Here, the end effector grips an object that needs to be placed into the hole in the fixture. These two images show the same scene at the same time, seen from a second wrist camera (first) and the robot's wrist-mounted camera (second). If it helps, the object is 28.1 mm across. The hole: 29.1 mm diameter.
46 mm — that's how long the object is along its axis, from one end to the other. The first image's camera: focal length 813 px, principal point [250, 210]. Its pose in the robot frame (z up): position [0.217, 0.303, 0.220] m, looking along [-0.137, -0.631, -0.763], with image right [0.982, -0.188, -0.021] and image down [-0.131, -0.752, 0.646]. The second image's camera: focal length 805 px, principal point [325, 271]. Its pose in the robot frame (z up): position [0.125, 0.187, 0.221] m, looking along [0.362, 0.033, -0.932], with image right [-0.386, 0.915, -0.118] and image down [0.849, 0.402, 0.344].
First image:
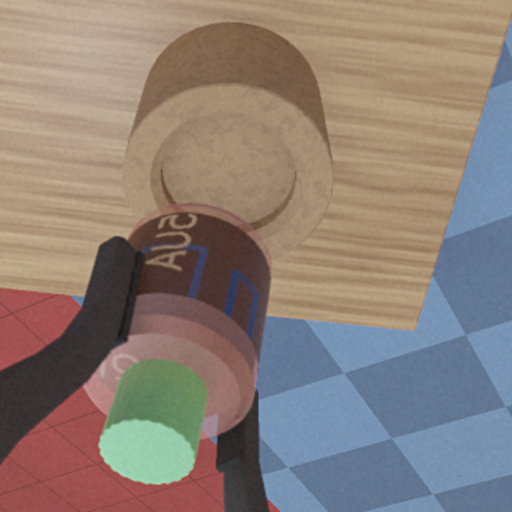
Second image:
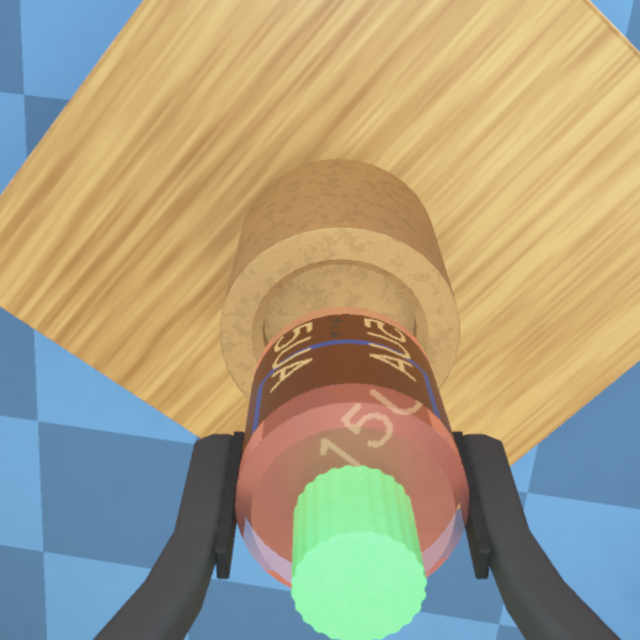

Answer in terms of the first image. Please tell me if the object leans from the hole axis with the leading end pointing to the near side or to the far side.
Near side

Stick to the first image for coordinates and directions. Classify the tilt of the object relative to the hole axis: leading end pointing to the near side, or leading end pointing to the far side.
Near side

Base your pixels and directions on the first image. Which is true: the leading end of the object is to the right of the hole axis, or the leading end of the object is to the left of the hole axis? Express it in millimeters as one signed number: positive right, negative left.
-5

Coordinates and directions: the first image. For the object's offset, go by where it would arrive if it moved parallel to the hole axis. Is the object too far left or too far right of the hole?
left

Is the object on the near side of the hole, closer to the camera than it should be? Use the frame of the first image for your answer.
No

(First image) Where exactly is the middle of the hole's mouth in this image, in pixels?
[228, 182]

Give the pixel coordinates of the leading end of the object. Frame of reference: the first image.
[199, 258]

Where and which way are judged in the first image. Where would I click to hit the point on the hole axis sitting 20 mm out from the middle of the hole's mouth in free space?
[225, 233]

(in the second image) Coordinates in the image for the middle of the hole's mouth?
[339, 339]

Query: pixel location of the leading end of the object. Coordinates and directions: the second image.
[342, 384]

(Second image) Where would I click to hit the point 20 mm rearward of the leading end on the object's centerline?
[348, 453]

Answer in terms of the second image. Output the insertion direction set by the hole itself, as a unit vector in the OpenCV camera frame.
[0.00, -0.44, 0.90]

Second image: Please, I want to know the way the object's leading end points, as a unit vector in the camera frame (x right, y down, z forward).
[-0.02, -0.32, 0.95]

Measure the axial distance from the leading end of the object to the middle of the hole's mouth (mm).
24 mm

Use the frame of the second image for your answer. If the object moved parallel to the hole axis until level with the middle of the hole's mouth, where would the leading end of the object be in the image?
[340, 311]

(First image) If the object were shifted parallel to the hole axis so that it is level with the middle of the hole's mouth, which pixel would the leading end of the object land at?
[205, 195]

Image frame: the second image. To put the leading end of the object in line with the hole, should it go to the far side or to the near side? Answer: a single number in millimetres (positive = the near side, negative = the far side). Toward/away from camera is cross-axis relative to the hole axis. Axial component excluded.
-6

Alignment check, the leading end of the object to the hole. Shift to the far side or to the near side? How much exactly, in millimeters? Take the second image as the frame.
Far side, 6 mm
